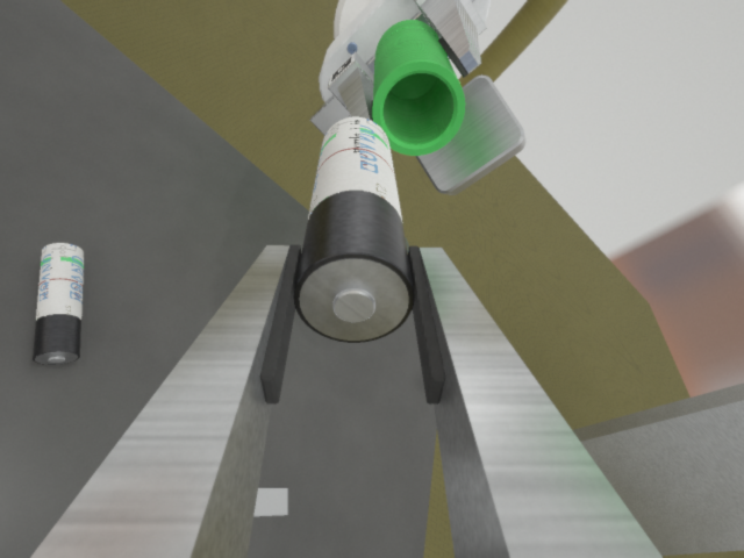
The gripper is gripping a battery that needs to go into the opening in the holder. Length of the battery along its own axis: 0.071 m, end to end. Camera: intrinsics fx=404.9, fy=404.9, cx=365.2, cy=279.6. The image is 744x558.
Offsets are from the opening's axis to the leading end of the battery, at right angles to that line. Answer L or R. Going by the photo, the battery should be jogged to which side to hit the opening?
R
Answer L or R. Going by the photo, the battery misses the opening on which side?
L
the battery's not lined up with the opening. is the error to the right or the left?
to the left
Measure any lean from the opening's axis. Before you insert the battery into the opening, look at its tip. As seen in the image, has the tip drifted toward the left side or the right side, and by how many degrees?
The left side, 3 degrees
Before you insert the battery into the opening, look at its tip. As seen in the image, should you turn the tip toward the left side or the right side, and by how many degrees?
The right side, 3 degrees
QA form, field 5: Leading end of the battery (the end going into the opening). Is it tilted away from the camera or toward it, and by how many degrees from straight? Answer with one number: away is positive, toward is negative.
4°
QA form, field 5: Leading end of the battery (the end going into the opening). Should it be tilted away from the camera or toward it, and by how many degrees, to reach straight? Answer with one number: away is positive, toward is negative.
-4°
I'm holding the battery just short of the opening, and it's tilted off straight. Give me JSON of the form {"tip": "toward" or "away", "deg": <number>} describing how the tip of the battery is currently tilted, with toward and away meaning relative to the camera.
{"tip": "away", "deg": 4}
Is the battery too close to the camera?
No.
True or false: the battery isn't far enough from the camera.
False
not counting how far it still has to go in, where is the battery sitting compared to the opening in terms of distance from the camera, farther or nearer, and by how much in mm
farther, 8 mm
